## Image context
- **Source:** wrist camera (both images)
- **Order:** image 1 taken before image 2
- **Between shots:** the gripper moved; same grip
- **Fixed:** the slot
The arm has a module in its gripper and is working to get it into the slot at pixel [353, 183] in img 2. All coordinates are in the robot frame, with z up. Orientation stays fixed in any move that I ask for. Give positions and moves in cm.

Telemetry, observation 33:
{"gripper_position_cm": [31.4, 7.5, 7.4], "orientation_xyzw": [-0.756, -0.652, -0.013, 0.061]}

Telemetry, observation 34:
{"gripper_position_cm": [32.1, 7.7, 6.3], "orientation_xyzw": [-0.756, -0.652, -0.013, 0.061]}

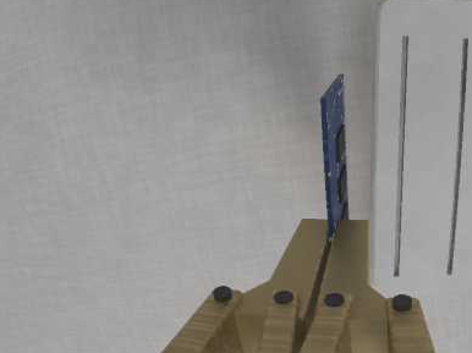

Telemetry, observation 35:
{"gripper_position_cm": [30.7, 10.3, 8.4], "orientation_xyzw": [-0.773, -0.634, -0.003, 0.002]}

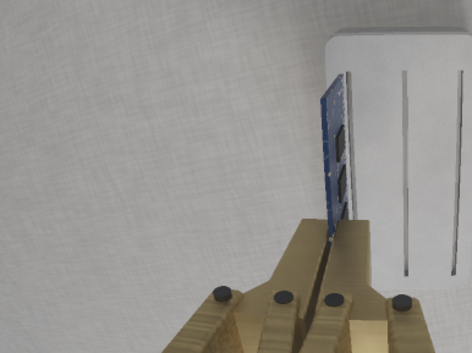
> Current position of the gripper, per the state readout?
[30.7, 10.3, 8.4]
